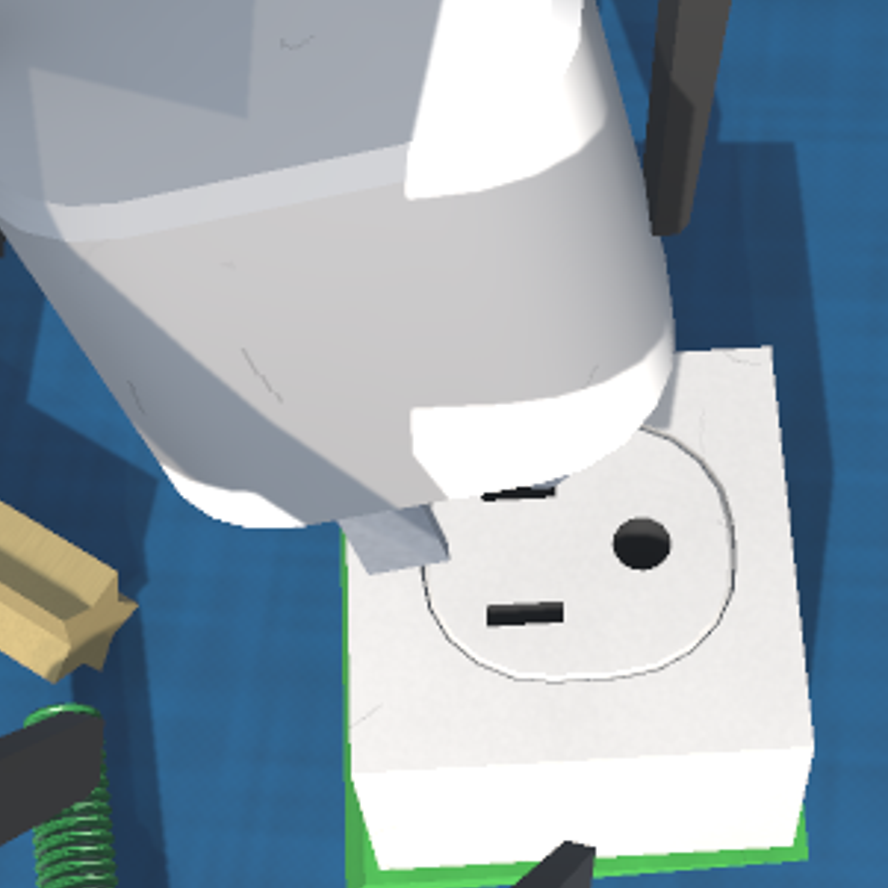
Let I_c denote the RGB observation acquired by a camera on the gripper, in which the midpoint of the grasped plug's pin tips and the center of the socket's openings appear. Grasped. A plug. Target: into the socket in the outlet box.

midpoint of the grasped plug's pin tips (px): (470, 479)
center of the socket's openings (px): (577, 547)
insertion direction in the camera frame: [0.03, 0.42, 0.91]
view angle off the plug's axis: 34.5°
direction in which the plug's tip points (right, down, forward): [0.21, 0.48, 0.85]
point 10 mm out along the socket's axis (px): (576, 497)
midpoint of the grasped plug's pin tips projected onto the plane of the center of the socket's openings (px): (492, 651)
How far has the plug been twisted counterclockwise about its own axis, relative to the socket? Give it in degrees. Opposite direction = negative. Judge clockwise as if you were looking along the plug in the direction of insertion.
+2.1
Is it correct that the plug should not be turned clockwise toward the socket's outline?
No
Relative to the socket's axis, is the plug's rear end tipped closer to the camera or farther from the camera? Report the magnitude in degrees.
4.8° farther
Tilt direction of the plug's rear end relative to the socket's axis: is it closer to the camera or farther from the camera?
farther
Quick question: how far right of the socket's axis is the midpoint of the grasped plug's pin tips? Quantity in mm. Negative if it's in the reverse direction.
-8
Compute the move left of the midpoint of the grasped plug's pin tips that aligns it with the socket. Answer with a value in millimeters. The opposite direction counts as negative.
-8
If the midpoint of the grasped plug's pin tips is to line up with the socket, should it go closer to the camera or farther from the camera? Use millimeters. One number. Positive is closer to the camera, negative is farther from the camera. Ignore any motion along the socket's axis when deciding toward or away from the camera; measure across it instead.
-10
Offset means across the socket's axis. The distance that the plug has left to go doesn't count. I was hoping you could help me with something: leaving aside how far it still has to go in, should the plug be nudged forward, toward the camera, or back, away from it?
back
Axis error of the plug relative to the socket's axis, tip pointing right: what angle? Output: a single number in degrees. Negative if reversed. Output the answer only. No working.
+10.1
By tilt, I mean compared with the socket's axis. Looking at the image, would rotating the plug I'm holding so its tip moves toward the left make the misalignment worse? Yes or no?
No
